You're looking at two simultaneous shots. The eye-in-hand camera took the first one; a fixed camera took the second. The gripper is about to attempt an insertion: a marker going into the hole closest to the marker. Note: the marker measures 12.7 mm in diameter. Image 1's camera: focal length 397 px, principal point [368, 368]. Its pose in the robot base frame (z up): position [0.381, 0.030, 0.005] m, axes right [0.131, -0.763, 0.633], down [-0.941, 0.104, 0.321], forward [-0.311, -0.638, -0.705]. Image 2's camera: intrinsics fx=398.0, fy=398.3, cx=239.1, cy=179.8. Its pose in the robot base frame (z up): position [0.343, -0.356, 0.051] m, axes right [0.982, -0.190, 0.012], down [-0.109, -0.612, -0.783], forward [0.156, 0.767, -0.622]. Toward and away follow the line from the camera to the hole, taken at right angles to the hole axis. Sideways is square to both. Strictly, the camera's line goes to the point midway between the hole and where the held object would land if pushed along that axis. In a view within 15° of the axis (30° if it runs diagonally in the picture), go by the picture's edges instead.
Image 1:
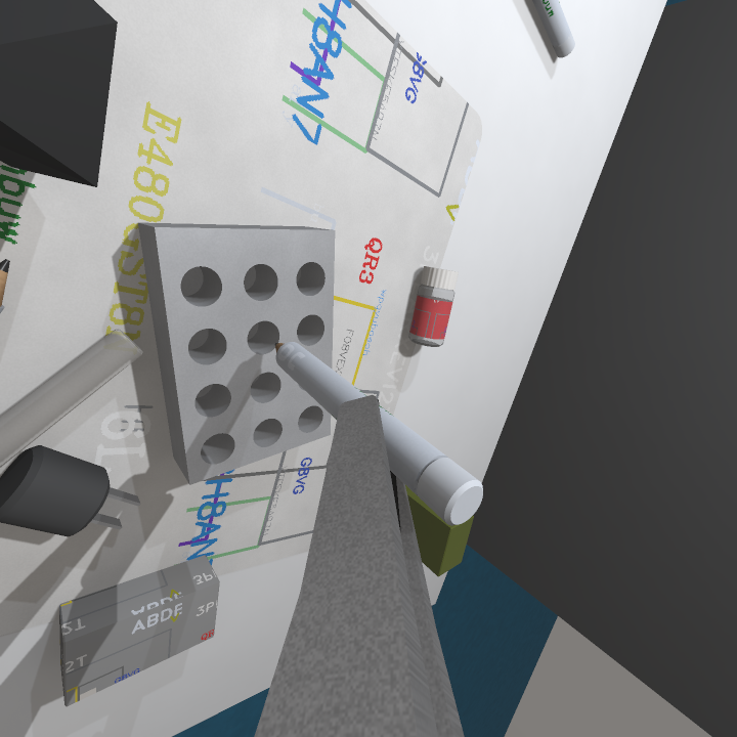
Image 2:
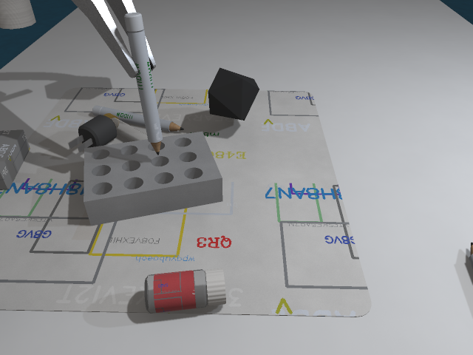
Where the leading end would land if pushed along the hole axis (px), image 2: [159, 162]
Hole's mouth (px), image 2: [160, 161]
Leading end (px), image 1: [276, 344]

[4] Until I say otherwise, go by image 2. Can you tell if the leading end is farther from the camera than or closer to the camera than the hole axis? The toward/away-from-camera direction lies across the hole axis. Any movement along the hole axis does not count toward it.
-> Closer

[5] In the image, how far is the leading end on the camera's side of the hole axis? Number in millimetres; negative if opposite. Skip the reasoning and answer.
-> 2.0
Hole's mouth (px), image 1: [263, 337]

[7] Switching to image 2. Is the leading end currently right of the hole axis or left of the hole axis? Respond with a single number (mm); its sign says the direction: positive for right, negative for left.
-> -0.8

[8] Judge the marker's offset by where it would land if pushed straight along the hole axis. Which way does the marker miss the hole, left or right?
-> left

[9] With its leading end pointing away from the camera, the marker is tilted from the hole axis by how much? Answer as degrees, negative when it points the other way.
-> -5

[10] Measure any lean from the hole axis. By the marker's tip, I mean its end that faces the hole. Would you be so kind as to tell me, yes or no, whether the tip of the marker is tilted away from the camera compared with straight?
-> No
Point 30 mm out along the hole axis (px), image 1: [296, 357]
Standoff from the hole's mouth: 8.6 mm

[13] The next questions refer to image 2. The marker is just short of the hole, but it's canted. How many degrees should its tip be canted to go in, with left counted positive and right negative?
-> +2°

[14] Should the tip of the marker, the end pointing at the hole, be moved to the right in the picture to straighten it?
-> No
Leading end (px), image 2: [158, 154]
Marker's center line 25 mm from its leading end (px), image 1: [299, 363]
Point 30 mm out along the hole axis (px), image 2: [156, 133]
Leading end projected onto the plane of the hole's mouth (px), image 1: [267, 339]

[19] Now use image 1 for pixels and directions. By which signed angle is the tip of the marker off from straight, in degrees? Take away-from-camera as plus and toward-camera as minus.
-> +3°

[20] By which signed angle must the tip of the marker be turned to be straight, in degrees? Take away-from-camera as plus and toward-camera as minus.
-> -3°

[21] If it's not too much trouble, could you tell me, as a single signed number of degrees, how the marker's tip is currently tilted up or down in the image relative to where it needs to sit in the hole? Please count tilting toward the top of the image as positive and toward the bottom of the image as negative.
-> +5°

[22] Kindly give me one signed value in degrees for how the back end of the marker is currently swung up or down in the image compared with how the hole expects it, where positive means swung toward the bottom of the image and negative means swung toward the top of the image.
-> +5°
